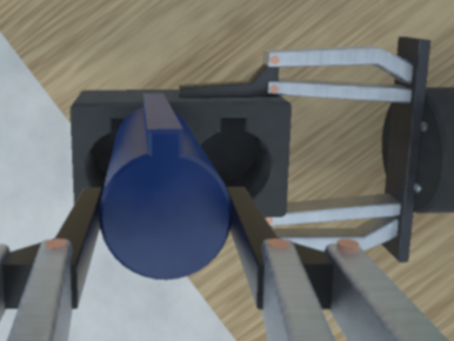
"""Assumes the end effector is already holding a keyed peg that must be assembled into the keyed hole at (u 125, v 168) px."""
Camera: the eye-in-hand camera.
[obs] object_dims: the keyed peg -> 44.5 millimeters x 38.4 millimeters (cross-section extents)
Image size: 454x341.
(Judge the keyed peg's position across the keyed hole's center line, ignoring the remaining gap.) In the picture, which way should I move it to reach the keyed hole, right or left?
left
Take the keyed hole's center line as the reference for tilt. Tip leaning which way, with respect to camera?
Away from the camera.
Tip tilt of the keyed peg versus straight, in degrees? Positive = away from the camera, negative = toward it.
+5°
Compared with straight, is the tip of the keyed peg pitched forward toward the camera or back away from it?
The tip is pitched back away from the camera.
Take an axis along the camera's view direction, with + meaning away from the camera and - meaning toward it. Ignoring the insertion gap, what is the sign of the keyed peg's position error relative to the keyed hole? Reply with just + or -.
-
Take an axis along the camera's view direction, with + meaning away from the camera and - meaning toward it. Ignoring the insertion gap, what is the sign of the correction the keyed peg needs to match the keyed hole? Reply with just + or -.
+
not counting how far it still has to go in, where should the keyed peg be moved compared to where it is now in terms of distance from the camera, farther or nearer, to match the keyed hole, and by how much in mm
farther, 16.4 mm
